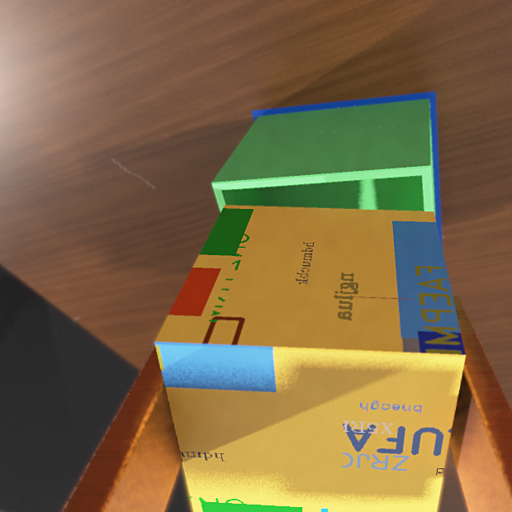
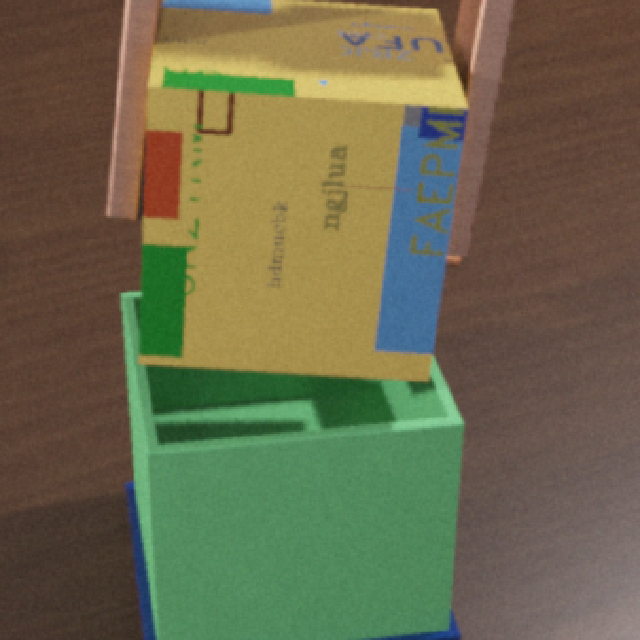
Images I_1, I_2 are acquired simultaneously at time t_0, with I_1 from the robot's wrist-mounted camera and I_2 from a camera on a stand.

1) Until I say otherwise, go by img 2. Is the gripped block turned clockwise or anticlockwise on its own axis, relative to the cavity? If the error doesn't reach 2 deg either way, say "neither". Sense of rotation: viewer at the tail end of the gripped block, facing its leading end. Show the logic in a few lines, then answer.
Across its leading end, its midline runs from (147, 298) to (416, 315)
Matched to the cavity, that would run from (147, 307) to (413, 305)
So it's rolled about 9° clockwise
So: clockwise

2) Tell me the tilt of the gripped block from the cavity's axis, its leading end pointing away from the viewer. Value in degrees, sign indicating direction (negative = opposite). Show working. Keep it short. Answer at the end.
Leading end at (282, 306)
50 mm back along its center line: (302, 72)
If it were straight, that would be at (281, 76)
The difference has a component of 5.4 px away from the viewer
At about 2.06 px/mm, that's 5.4 / 2.06 = 2.6 mm
Its tail end leans asin(2.6 / 50) = 3° that way, so its leading end points toward the viewer
So: -3

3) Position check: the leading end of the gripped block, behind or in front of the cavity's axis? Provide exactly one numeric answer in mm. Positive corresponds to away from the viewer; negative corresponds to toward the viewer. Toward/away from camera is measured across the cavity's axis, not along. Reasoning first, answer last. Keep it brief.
Img 2: leading end at (282, 306), cavity at (281, 353)
Img 1: leading end at (328, 292), cavity at (333, 266)
Let g be the gap along the axis, d the offset away from img 2's camera, and s the offset to the right in img 2
s ≈ 0.2 mm
In img 2 it looks 9.6 mm out along the axis: 0.85 g + 0.53 d = 9.6
In img 1 it looks 7.8 mm out along the axis: 0.6 g - 0.79 d - 0.14 s = 7.8
Solving: g = 11.9 mm, d = -0.9 mm
So: -0.9

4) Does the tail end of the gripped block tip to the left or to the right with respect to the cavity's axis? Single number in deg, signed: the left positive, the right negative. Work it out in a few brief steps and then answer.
Leading end at (282, 306)
50 mm back along its center line: (302, 72)
If it were straight, that would be at (281, 76)
The difference has a component of 21.5 px to the right
At about 5.3 px/mm, that's 21.5 / 5.3 = 4.1 mm
Its tail end leans asin(4.1 / 50) = 5° that way, so its leading end points to the left
So: -5
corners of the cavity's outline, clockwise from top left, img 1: (221, 190), (422, 175), (432, 333), (265, 336)
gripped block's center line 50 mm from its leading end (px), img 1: (312, 429)
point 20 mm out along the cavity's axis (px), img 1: (323, 308)
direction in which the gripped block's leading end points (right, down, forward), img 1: [0.06, -0.53, 0.84]
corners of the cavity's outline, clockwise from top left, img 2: (133, 297), (386, 275), (448, 416), (158, 445)
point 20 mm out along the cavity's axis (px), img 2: (281, 270)
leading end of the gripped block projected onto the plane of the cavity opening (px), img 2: (282, 355)
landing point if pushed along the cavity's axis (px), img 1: (333, 268)

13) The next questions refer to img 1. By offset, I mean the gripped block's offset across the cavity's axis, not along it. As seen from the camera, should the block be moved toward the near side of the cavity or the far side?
near
